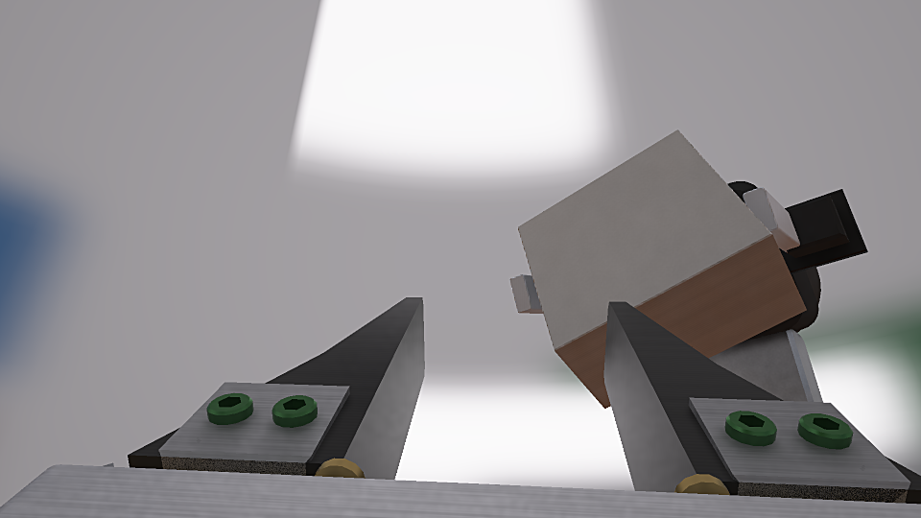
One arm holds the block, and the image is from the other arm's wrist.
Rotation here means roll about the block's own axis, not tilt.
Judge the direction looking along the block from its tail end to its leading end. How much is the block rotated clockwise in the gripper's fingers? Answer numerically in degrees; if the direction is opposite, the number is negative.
18
